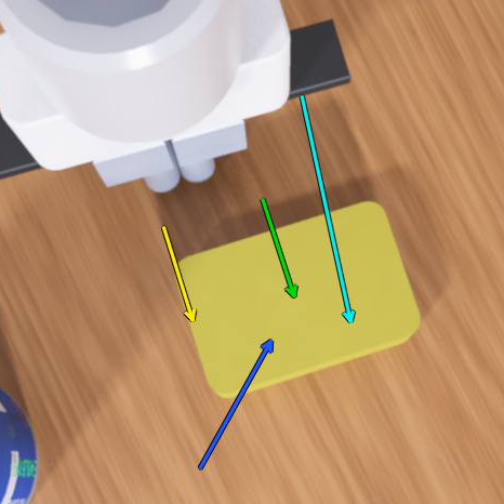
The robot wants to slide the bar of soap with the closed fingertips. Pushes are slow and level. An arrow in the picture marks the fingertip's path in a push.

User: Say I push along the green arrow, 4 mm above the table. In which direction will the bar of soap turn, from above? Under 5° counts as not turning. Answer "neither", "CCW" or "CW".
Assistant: neither
